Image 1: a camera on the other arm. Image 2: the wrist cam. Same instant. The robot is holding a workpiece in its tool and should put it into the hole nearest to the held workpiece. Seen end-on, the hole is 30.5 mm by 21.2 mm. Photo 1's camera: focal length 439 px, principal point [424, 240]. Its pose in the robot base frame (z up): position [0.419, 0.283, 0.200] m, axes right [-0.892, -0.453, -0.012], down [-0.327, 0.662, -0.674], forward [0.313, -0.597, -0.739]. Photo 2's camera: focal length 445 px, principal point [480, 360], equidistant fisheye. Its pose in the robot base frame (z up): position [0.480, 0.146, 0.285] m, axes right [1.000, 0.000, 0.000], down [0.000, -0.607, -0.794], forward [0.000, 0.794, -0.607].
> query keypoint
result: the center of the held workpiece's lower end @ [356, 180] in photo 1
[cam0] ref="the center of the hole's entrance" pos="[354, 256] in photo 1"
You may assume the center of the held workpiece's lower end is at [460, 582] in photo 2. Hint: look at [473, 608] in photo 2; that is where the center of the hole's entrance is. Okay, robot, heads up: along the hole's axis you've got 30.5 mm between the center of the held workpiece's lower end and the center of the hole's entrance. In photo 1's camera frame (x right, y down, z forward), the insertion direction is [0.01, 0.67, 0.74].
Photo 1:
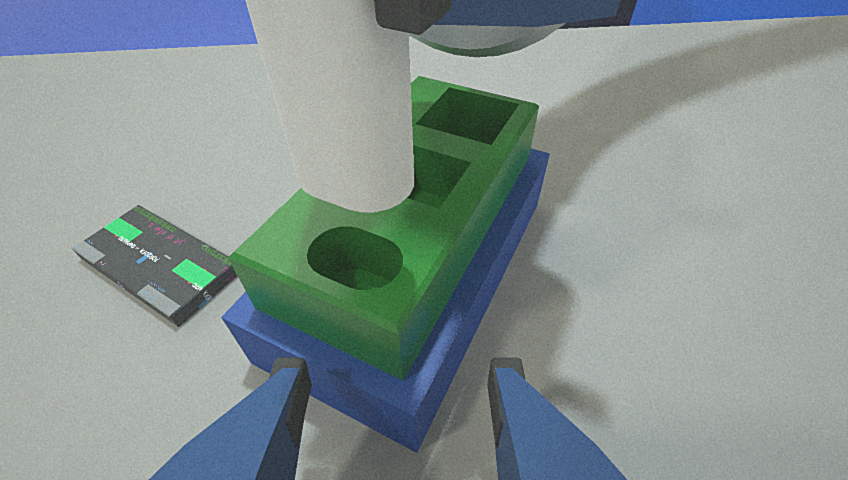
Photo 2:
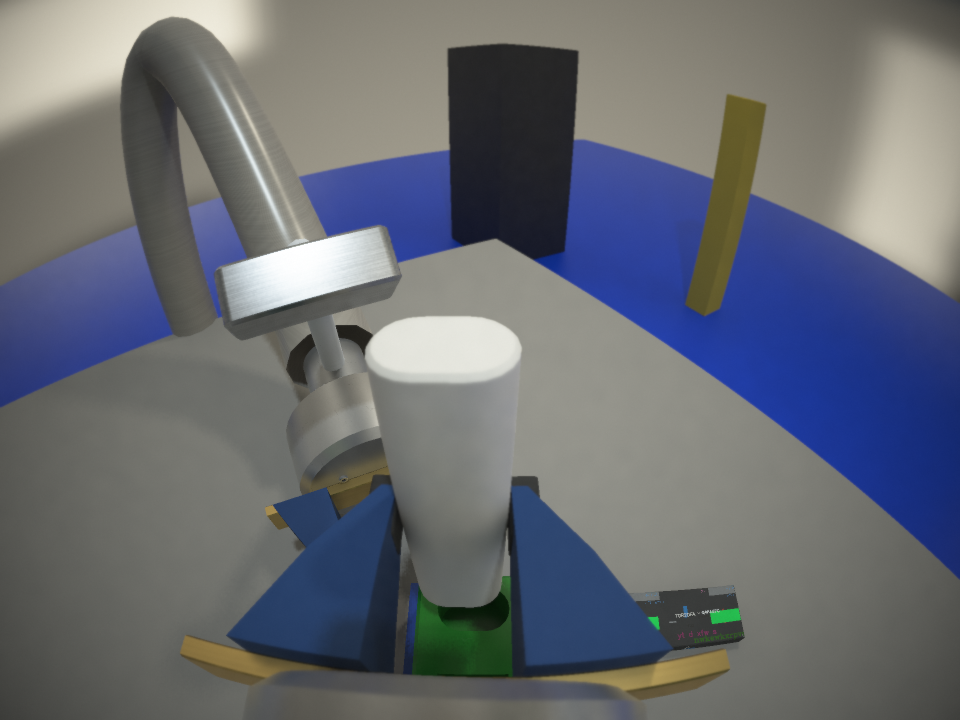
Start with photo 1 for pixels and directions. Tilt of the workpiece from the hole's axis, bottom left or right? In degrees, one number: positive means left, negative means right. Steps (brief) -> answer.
Bottom at [356, 180]
30 mm back along its center line: [337, 64]
If it were straight, that would be at [337, 64]
The difference has a component of 0.0 px right
At about 5.05 px/mm, that's 0.0 / 5.05 = 0.0 mm
Its top leans asin(0.0 / 30) = 0° that way
Final answer: 0
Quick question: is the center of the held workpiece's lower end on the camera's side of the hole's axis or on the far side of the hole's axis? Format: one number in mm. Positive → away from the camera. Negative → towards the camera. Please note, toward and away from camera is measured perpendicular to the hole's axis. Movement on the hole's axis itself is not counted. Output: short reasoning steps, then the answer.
Photo 1: bottom at [356, 180], hole at [354, 256]
Photo 2: bottom at [460, 582], hole at [473, 608]
Let g be the gap along the axis, d the offset away from photo 1's camera, and s the offset to the right in photo 1
s ≈ 4.0 mm
In photo 1 it looks 18.4 mm out along the axis: 0.66 g + 0.75 d - 0.02 s = 18.4
In photo 2 it looks 10.0 mm out along the axis: 0.35 g - 0.74 d - 0.57 s = 10.0
Solving: g = 30.5 mm, d = -2.2 mm
Final answer: -2.2
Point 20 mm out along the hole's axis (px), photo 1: [345, 208]
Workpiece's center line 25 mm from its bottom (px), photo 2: [457, 552]
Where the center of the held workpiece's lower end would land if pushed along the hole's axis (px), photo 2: [463, 610]
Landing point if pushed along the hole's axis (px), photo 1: [368, 259]
